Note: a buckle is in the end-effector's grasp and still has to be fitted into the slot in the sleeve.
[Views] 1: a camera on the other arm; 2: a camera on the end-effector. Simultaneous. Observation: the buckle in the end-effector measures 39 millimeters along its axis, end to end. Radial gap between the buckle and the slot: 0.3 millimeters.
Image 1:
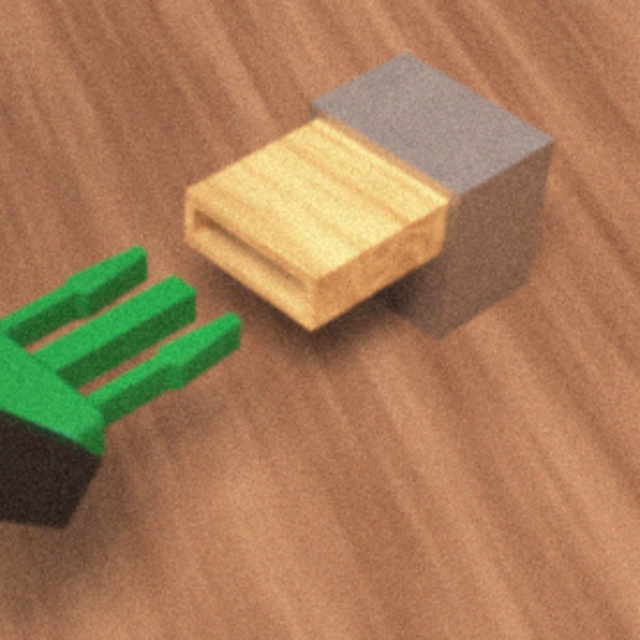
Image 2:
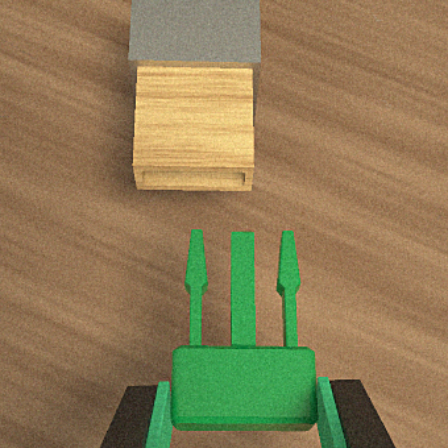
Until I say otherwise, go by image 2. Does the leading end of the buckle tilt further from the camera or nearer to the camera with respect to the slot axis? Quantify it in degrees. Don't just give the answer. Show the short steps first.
If it were straight, the buckle would be seen about 60° from end-on
It's seen about 60° from end-on
Its back end leans 60 - 60 = 0°
So: 0°
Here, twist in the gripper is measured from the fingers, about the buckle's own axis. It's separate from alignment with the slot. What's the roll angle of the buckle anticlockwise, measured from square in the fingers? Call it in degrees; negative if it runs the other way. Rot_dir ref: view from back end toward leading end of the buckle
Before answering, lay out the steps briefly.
Across its leading end, its midline runs from (191, 235) to (292, 237)
Square in the fingers, that would run from (191, 237) to (292, 235)
So it's rolled about 4° clockwise
So: -4
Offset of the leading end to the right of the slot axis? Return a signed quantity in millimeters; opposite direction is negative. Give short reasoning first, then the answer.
Leading end at (241, 236), slot at (193, 178)
Gap along the axis ≈ 20.6 mm
Pushed straight in, it lands at (240, 148)
Its miss has a component of 46.9 px to the right
Scale that way ≈ 4.63 px/mm
Offset = 46.9 / 4.63 = 10.1 mm
So: 10.1
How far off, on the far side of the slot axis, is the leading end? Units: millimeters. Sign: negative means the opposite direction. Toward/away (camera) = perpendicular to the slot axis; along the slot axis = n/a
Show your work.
Image 2: leading end at (241, 236), slot at (193, 178)
Image 1: leading end at (187, 296), slot at (247, 259)
Let g be the gap along the axis, d the offset away from image 2's camera, and s the offset to the right in image 2
s ≈ 10.1 mm
In image 2 it looks 10.6 mm out along the axis: 0.82 g + 0.57 d - 0.02 s = 10.6
In image 1 it looks 0.2 mm across the axis (down is positive): 0.68 d + 0.73 s = 0.2
Solving: g = 20.5 mm, d = -10.5 mm
So: -10.5
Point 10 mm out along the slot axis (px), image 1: (195, 290)
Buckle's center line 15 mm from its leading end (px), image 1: (98, 346)
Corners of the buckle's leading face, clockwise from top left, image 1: (136, 243), (241, 319), (240, 349), (136, 273)
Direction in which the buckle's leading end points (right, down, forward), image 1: [0.74, -0.51, 0.44]
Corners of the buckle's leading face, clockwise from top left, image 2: (191, 229), (293, 230), (290, 243), (191, 241)
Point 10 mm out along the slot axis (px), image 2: (193, 217)
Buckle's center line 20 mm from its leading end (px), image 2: (242, 330)
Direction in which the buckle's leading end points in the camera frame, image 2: [0.00, -0.95, 0.30]
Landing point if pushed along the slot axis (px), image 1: (302, 230)
